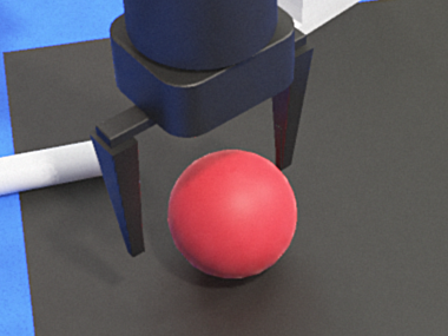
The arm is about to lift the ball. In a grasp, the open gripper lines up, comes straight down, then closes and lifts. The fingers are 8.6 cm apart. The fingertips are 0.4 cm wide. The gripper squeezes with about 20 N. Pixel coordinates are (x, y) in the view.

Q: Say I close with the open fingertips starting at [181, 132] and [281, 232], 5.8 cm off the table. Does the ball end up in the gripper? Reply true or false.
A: false
